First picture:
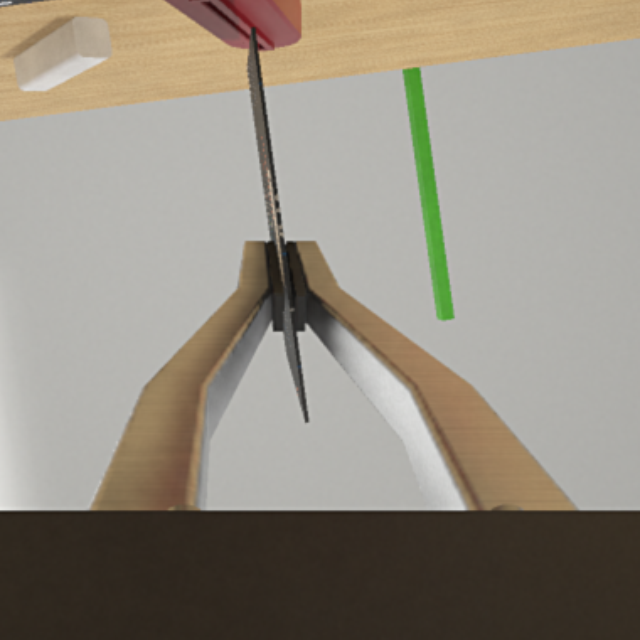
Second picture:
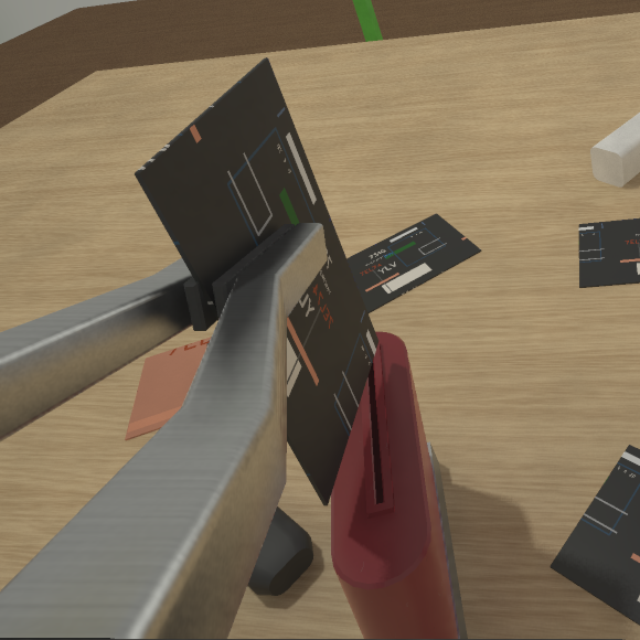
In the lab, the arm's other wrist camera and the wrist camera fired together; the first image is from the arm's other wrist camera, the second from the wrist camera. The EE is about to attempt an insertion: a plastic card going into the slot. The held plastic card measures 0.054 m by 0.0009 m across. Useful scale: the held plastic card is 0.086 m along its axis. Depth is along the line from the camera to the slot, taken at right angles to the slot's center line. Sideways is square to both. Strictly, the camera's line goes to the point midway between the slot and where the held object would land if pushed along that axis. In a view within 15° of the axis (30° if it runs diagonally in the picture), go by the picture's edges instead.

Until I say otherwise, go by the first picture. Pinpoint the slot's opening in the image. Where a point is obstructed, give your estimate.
(238, 29)
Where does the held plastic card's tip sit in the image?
(250, 50)
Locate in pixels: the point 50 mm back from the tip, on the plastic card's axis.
(277, 248)
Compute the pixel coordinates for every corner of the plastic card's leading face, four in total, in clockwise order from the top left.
(250, 28), (255, 28), (249, 66), (246, 66)
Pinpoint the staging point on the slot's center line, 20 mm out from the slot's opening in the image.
(240, 109)
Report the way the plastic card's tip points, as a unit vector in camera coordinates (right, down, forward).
[-0.14, -0.99, -0.10]
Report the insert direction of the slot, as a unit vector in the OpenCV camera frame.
[-0.03, -1.00, -0.08]
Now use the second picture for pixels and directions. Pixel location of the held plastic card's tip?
(355, 413)
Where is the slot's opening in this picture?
(373, 414)
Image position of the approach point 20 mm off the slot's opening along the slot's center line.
(359, 362)
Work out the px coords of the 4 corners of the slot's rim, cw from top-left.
(366, 348), (371, 347), (383, 499), (375, 500)
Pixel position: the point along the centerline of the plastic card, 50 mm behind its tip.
(284, 259)
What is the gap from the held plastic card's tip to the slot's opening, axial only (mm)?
6.1 mm
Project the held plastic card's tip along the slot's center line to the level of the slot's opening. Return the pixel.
(359, 428)
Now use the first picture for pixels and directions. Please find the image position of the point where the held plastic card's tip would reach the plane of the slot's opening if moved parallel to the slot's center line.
(249, 25)
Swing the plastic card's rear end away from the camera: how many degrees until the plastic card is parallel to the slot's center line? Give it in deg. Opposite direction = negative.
-1
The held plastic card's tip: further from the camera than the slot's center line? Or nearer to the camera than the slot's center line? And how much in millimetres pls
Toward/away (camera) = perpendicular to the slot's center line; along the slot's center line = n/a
Nearer, 4.4 mm
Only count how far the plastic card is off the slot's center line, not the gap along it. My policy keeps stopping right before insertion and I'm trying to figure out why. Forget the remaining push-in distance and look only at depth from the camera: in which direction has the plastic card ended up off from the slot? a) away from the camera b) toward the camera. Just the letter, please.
b
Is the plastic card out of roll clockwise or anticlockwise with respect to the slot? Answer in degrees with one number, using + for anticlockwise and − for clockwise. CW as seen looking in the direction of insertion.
-15
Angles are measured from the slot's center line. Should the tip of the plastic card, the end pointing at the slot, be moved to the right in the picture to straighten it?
Yes
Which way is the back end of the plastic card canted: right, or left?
It's canted right.
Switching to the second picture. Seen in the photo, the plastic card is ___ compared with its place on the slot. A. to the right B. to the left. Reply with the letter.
B
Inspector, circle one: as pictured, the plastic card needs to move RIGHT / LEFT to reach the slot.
Right
